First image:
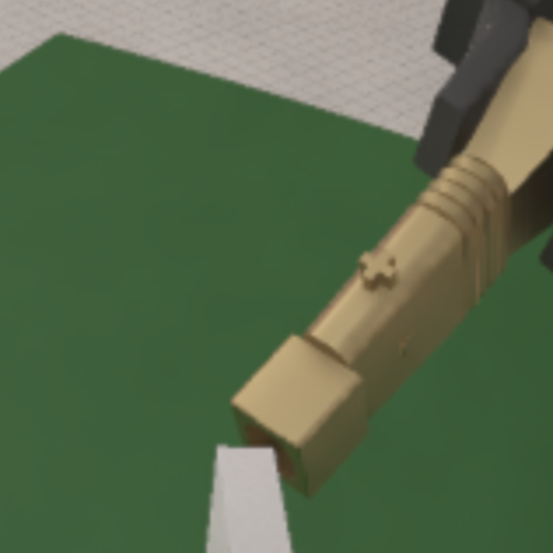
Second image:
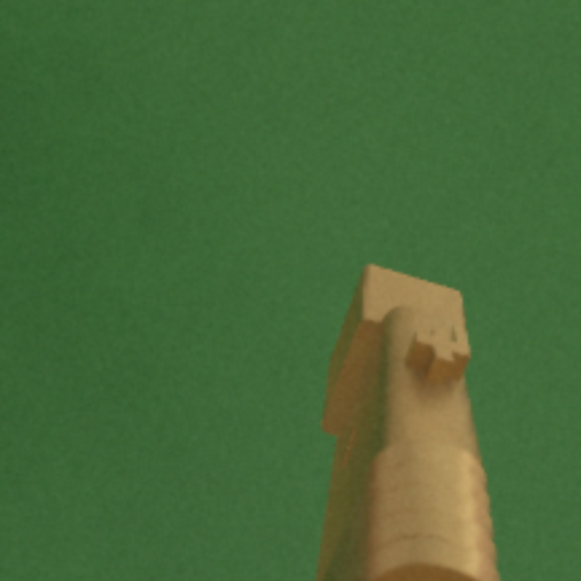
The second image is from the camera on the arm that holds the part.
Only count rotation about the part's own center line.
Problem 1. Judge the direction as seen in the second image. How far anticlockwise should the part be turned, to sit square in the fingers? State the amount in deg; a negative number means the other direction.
17
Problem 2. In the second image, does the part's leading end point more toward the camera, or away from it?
away
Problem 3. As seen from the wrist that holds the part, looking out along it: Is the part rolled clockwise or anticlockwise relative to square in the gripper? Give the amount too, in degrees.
clockwise, 17°
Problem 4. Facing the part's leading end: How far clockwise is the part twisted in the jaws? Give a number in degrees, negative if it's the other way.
-17
